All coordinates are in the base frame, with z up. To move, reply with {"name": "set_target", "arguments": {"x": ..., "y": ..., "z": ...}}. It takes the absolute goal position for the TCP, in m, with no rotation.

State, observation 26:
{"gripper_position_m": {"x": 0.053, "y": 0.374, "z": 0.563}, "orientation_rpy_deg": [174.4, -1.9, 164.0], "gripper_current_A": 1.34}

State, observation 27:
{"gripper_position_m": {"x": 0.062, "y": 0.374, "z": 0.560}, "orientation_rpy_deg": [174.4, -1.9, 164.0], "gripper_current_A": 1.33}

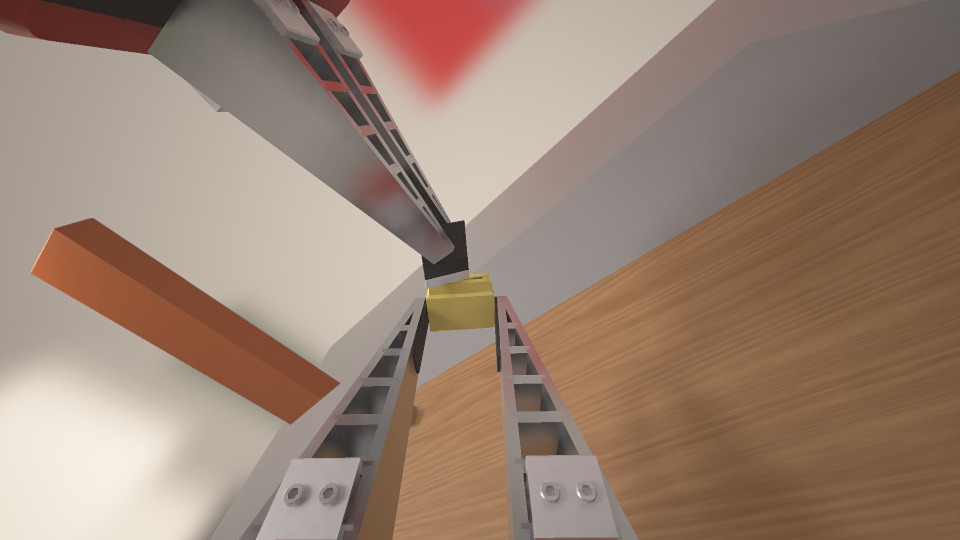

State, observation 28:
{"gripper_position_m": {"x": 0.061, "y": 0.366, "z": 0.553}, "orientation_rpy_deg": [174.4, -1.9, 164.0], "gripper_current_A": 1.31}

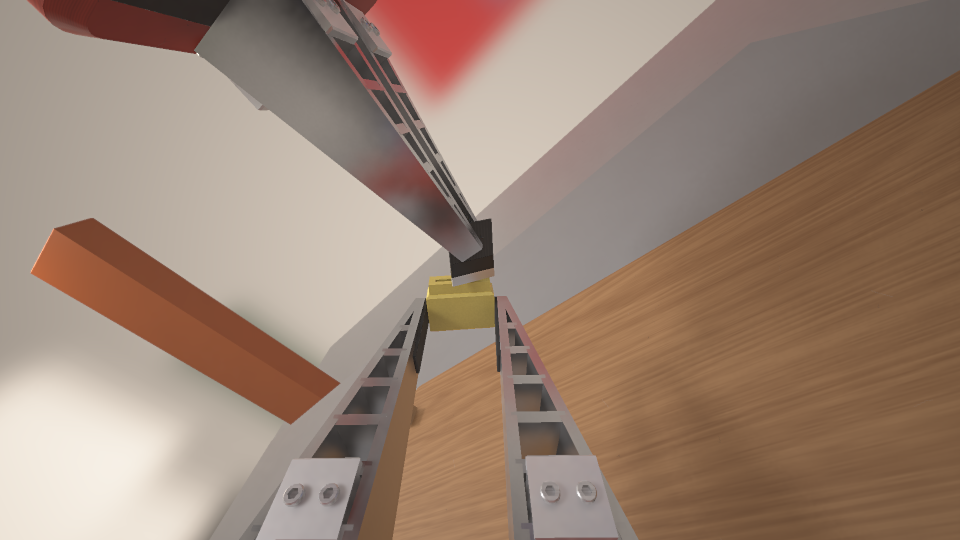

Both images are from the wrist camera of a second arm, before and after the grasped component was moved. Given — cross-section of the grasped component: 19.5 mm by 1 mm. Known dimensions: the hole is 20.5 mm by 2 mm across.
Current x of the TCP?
0.061
